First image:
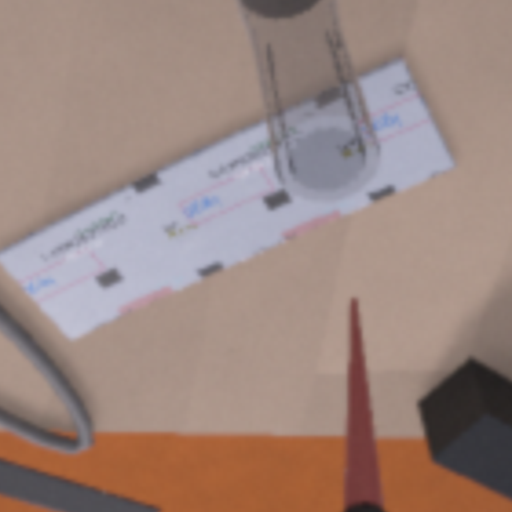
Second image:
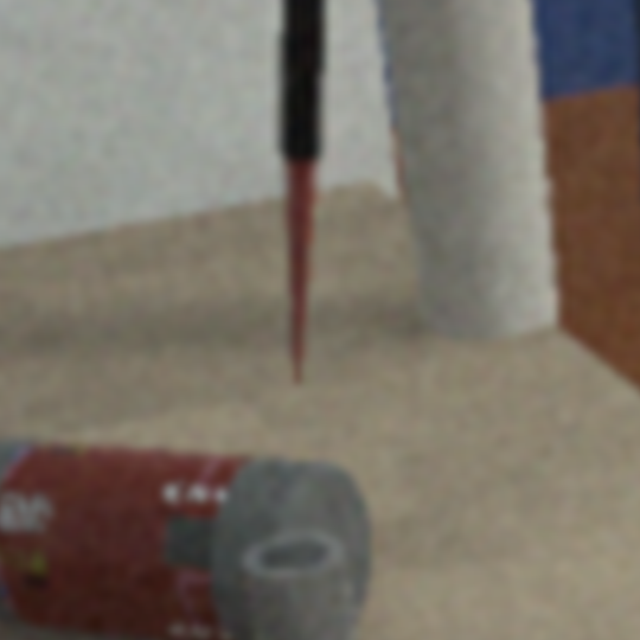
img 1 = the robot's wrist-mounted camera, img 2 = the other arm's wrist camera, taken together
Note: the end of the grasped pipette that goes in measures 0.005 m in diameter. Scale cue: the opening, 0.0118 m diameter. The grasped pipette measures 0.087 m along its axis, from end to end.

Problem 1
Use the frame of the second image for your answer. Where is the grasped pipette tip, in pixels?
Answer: [297, 384]

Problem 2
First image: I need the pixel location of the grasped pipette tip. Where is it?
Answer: [353, 300]

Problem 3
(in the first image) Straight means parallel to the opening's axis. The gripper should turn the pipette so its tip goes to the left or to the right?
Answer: So the tip goes to the left.

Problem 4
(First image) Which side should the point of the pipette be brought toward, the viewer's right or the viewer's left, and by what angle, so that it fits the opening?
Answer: The viewer's left, 8°

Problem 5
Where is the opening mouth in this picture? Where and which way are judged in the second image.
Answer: [293, 554]

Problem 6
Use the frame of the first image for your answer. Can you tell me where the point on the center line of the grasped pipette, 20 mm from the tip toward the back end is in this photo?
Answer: [359, 420]

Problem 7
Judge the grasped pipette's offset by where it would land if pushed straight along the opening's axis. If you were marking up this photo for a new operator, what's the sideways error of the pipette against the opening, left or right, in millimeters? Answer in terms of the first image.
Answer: Left, 1 mm

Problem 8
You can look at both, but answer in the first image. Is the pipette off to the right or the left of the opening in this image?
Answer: The left

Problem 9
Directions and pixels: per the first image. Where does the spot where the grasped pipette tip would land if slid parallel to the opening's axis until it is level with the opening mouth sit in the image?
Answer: [326, 185]

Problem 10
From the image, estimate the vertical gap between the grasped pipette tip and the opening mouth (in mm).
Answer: 27

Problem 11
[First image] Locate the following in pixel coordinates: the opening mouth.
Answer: [327, 159]

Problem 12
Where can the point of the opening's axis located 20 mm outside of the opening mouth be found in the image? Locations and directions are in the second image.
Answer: [274, 434]

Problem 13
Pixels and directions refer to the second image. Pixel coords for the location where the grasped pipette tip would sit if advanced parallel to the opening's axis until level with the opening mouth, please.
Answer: [322, 546]

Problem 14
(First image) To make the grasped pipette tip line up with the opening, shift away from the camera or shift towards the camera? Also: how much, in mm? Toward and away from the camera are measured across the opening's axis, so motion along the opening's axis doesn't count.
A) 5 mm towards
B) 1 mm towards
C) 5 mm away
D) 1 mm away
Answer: A

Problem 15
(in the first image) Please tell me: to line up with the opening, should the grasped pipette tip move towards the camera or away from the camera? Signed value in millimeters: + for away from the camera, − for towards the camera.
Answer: -5

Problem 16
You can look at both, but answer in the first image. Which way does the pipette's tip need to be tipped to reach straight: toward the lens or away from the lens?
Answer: Away from the lens, by 6°.

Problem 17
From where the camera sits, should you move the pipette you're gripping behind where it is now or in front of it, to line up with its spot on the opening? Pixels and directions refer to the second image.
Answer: In front

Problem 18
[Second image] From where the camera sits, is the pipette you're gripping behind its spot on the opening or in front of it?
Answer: Behind
